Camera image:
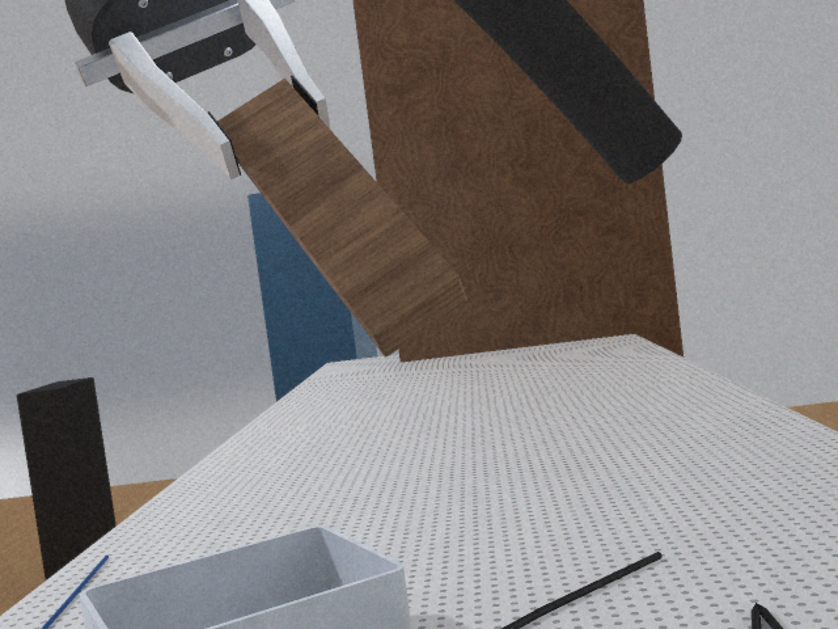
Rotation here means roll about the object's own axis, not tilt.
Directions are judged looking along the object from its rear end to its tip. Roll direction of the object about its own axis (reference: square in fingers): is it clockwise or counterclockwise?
Clockwise
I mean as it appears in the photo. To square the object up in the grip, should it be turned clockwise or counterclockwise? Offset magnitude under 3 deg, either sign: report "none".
Clockwise
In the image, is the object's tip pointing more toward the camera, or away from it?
Toward
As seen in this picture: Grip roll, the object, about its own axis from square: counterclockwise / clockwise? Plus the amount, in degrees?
Counterclockwise, 11 deg
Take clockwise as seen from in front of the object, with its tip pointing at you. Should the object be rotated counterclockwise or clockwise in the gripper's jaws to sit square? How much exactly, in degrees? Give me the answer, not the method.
Clockwise, 11 deg
